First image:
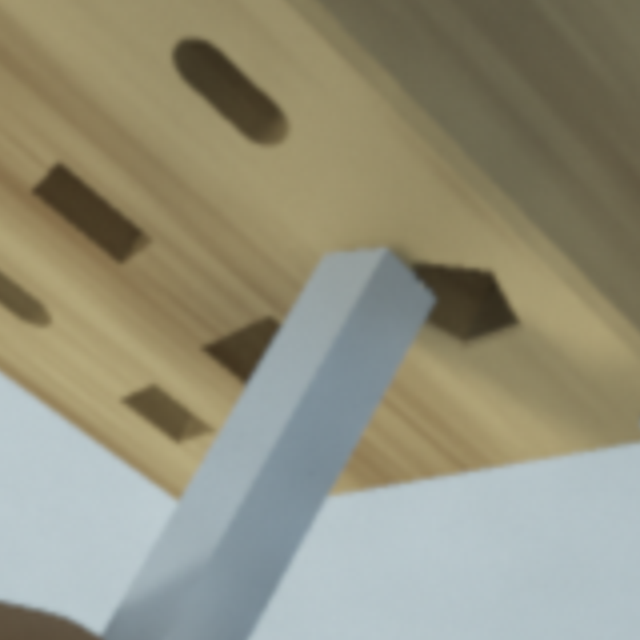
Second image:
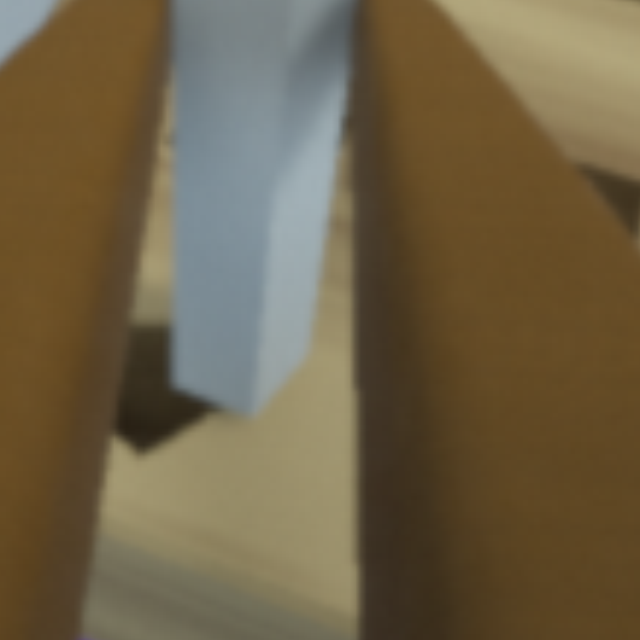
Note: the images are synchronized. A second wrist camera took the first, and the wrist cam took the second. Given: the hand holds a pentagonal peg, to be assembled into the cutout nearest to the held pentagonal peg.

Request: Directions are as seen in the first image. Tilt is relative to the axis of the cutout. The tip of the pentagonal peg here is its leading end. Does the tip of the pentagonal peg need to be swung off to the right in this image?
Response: No.

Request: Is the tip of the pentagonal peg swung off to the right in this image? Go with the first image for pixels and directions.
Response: Yes.

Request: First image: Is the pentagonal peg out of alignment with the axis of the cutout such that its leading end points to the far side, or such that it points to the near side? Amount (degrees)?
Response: Near side, 0.1°

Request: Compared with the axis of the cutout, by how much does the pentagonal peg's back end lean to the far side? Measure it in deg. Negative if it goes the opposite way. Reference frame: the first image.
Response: +0.1

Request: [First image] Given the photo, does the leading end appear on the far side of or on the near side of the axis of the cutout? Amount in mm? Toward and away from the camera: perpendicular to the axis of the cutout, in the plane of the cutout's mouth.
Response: Far side, 1.7 mm

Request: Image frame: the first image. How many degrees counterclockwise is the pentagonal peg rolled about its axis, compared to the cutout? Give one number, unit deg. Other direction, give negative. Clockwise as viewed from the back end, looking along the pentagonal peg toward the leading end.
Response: +17.2

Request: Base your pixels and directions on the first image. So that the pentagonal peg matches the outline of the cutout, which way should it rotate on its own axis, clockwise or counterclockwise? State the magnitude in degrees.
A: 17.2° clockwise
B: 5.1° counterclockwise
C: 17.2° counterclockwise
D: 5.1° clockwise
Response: A
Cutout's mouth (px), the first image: (455, 305)
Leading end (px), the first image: (378, 284)
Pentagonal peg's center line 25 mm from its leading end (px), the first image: (294, 433)
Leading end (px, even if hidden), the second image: (235, 351)
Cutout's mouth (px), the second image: (148, 379)
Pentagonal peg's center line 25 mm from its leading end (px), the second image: (242, 243)
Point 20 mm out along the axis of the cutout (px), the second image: (138, 298)
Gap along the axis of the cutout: 0.5 mm
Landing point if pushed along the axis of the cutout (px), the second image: (235, 352)
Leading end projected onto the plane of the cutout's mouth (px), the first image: (380, 281)
